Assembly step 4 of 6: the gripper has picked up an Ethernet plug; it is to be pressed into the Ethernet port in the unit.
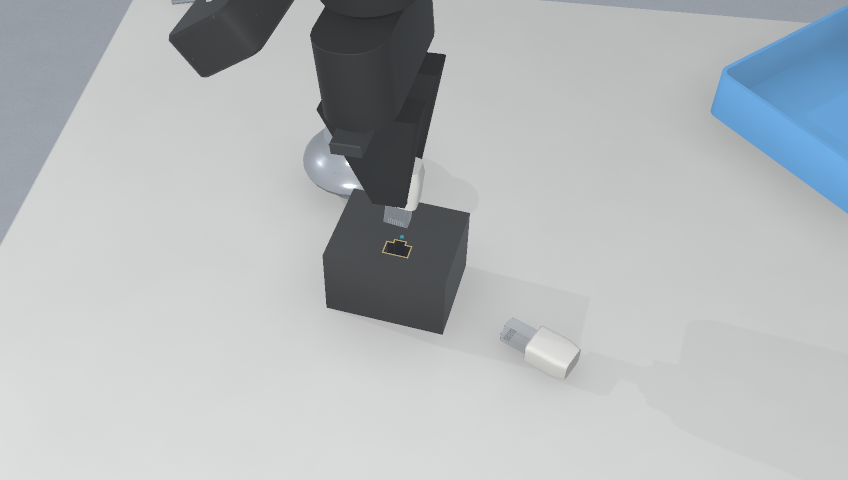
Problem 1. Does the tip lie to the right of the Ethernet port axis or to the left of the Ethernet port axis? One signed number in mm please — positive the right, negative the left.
0.0
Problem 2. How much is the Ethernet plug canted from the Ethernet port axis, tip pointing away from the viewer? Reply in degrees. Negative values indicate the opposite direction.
+1
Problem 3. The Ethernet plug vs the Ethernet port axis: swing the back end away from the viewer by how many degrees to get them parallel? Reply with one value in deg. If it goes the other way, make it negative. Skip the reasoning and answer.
+1
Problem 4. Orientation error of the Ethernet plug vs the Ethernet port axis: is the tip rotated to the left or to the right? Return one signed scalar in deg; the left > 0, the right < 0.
+5
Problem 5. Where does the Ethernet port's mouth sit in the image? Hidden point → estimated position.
(397, 249)
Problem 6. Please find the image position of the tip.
(397, 220)
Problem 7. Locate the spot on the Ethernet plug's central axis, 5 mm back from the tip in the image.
(398, 213)
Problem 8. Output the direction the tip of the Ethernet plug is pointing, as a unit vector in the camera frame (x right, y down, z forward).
[-0.11, 0.66, 0.74]
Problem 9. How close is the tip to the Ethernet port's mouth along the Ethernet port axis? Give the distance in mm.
20.1 mm
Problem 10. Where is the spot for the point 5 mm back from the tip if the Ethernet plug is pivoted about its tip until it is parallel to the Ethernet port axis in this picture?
(397, 213)
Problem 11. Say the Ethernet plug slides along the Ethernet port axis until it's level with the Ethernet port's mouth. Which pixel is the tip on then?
(397, 249)
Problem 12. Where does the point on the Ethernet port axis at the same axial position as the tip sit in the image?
(397, 220)
